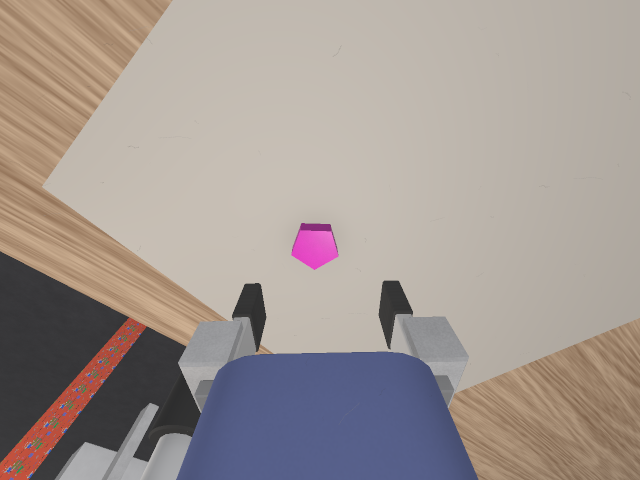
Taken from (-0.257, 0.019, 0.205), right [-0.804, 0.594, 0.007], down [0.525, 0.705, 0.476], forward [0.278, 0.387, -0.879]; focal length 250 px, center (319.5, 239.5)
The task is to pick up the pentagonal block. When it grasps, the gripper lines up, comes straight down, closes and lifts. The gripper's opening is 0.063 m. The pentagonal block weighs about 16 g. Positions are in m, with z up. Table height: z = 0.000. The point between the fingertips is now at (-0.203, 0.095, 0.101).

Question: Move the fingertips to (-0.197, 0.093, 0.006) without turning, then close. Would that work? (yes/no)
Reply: yes

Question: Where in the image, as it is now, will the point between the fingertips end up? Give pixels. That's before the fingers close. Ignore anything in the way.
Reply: (313, 227)
